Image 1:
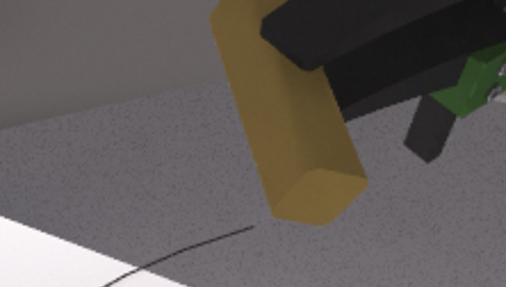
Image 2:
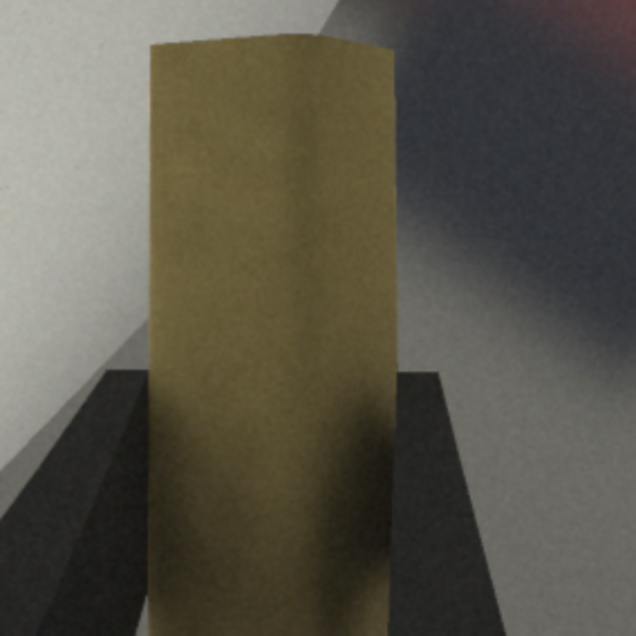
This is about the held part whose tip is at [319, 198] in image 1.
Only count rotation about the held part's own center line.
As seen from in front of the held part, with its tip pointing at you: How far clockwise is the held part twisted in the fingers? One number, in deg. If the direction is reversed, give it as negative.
25.3
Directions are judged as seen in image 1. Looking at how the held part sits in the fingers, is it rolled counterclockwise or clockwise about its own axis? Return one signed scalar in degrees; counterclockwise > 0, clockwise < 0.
-25.3
